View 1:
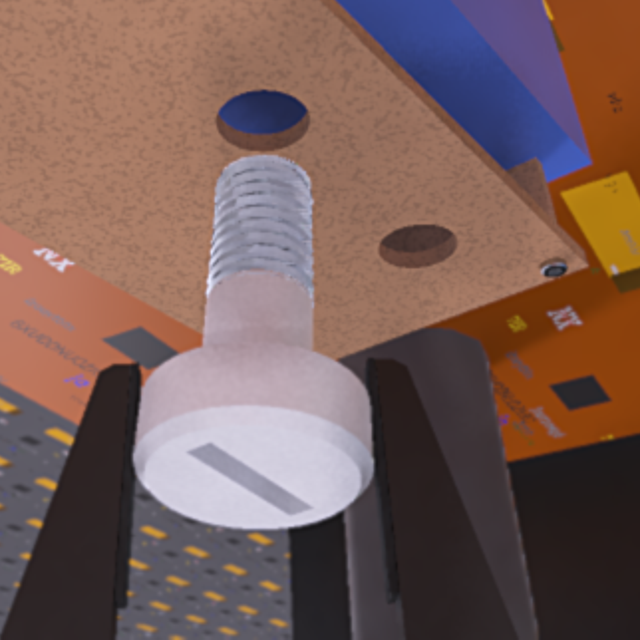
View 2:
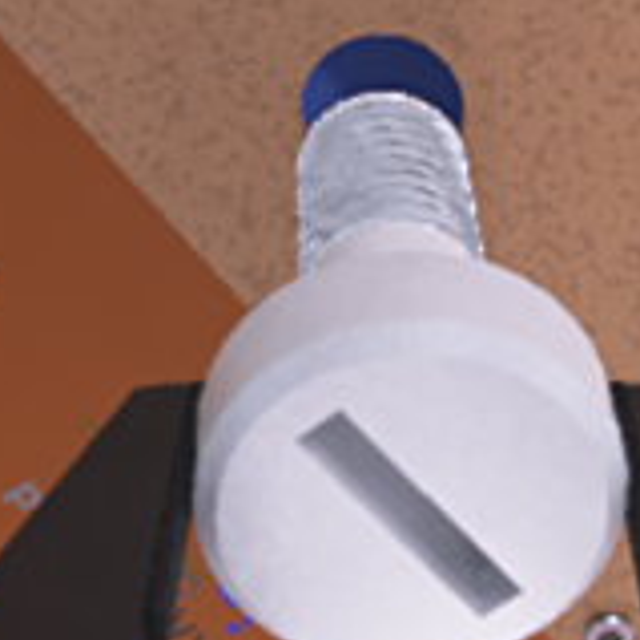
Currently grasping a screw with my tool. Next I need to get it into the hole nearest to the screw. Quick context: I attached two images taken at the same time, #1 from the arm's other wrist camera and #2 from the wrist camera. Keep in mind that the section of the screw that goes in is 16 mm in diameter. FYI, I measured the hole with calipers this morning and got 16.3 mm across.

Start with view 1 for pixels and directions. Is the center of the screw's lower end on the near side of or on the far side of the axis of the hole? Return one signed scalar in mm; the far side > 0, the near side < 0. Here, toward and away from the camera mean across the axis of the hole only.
0
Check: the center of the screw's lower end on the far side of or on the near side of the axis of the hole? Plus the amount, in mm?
0 mm
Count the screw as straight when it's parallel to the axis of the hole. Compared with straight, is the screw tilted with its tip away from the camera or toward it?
It's tilted with its tip away from the camera.
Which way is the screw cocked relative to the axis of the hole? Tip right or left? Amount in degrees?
3° right
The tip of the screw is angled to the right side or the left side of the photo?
It is angled to the right side.
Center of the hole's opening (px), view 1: x=263, y=121
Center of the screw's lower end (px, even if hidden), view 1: x=264, y=186
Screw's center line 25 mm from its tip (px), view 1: x=259, y=311
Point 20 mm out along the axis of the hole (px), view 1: x=265, y=216
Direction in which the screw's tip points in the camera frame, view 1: [0.03, -0.70, 0.72]
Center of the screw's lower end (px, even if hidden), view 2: x=381, y=166
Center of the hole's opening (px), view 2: x=381, y=113
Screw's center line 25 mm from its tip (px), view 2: x=394, y=314
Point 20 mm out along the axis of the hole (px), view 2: x=379, y=191
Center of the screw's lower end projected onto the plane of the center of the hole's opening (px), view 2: x=382, y=114
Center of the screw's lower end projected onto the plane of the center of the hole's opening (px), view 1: x=262, y=121
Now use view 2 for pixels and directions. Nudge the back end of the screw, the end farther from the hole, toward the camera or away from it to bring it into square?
Toward the camera
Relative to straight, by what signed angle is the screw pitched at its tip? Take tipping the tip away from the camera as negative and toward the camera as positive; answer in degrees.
+7°
